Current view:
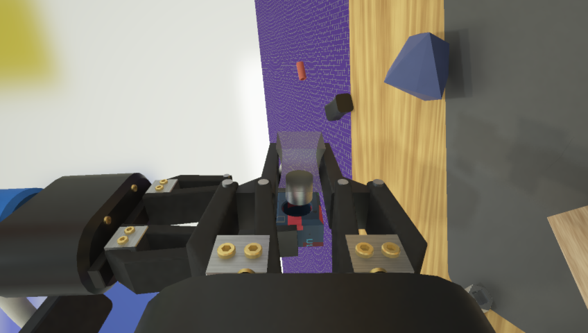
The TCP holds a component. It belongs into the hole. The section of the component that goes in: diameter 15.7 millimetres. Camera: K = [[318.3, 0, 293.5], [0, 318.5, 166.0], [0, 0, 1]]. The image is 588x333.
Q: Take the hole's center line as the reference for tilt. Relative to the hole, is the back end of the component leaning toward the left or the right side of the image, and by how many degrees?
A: Toward the right side, 2 degrees
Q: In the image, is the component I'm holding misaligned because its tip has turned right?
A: No
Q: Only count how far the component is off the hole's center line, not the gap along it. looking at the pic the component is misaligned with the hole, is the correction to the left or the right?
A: to the left
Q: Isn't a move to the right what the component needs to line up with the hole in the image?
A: No
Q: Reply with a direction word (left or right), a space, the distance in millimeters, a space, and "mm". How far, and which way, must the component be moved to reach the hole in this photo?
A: left 1 mm
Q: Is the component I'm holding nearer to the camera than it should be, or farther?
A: It's nearer than it should be.
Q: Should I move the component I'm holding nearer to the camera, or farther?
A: I should move it farther.
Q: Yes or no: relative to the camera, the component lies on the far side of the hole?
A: No
